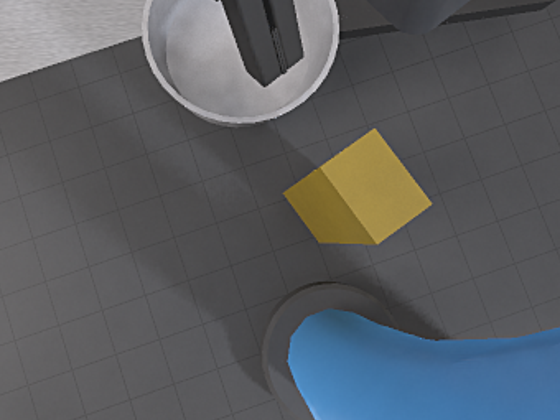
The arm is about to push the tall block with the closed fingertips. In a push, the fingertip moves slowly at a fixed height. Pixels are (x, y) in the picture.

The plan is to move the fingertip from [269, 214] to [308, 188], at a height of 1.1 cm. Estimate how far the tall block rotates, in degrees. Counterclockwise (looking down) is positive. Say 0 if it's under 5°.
-50
